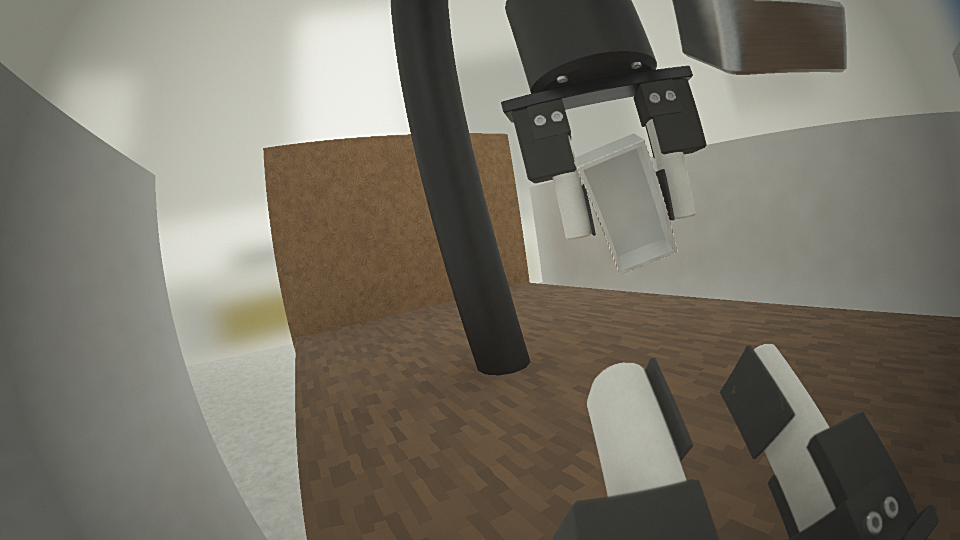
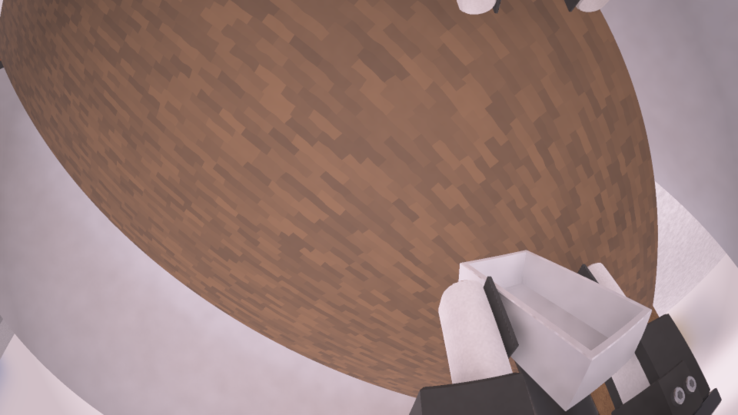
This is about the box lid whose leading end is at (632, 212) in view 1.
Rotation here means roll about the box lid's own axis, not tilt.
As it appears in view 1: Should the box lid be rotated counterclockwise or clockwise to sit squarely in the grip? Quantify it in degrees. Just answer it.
11 deg clockwise
